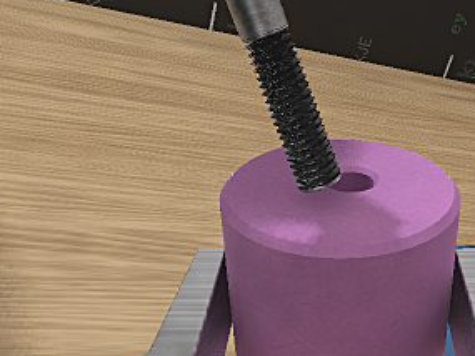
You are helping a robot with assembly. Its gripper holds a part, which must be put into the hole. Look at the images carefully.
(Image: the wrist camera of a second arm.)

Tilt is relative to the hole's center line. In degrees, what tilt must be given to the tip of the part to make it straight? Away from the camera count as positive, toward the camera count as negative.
+9°

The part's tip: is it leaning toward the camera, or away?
toward

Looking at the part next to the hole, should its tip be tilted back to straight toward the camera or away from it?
Its tip should be tilted back away from the camera.

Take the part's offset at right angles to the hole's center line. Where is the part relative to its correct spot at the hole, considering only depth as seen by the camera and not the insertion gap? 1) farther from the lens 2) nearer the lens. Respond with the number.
2

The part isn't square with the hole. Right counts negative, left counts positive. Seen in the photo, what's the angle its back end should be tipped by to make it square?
-19°

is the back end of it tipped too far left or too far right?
left

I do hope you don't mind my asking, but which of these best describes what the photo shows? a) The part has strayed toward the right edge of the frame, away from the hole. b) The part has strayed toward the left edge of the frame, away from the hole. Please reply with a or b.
b
